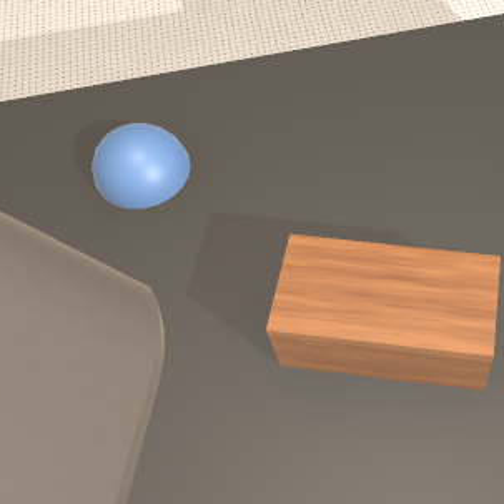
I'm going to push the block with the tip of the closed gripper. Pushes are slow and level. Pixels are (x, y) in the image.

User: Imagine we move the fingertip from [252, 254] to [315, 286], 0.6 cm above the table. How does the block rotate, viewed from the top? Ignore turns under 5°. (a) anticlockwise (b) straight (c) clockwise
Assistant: b
